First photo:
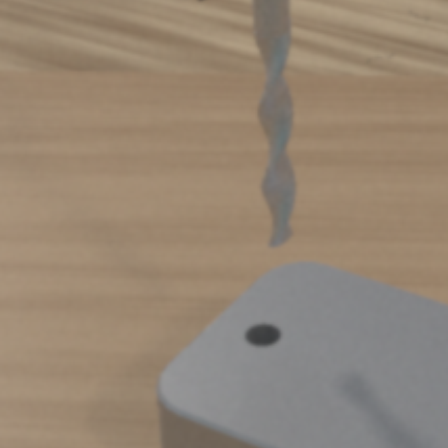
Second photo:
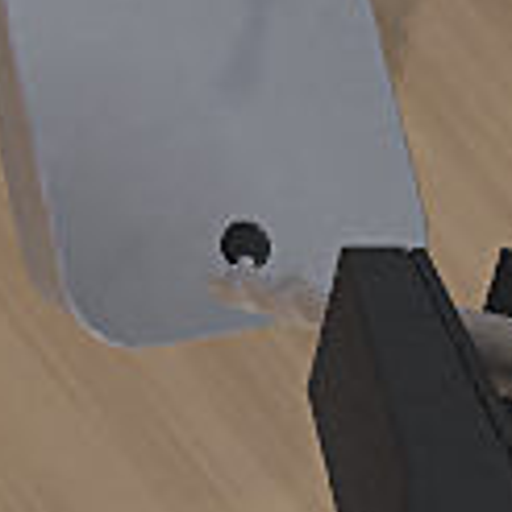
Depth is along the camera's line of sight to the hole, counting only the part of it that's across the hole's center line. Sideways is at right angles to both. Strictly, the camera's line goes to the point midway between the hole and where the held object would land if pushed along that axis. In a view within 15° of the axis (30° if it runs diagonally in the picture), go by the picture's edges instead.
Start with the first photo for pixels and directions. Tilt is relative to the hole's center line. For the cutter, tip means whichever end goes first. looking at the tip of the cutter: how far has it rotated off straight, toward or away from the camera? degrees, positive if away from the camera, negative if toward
+3°
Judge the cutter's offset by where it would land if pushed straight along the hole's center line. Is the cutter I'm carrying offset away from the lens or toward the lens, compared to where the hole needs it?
It's offset away from the lens.
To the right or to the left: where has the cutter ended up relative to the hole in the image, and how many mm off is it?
To the right, 3.0 mm
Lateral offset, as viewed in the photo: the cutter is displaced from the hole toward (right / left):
Right
